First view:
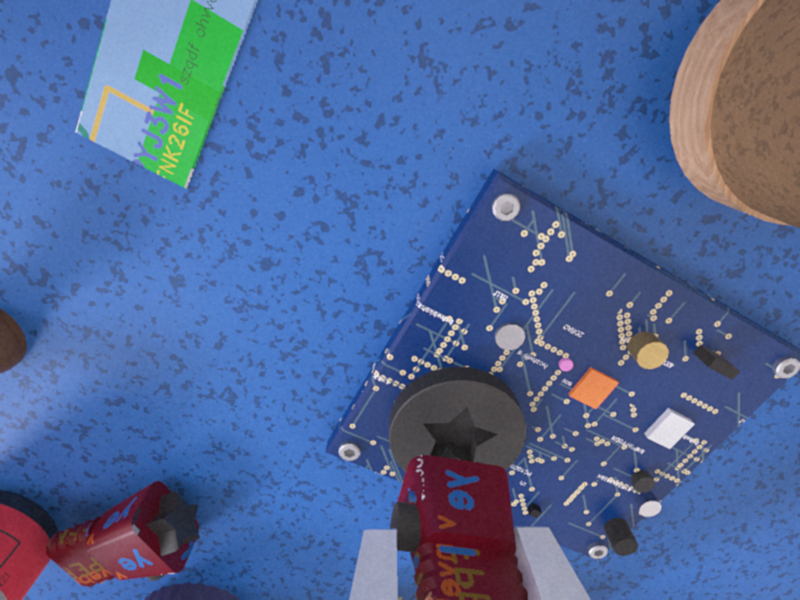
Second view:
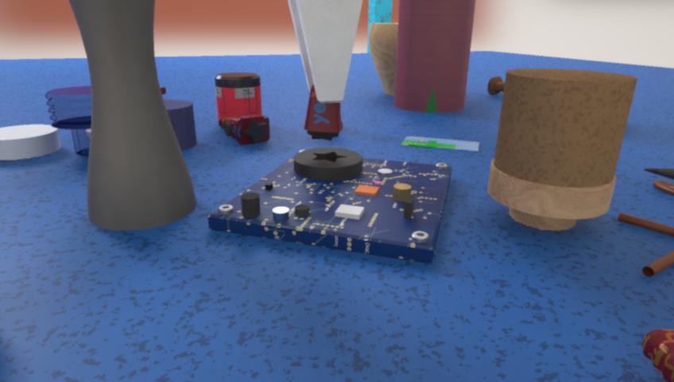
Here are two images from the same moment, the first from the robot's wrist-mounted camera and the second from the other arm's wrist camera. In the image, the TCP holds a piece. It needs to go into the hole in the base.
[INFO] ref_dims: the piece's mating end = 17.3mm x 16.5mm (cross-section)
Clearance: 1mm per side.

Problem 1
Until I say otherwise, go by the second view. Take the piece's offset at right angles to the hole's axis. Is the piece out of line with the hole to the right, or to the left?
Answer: left
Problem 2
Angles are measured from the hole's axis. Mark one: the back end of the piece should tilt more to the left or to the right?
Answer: left
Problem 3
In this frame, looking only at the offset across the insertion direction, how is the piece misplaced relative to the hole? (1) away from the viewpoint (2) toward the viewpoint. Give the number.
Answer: 1
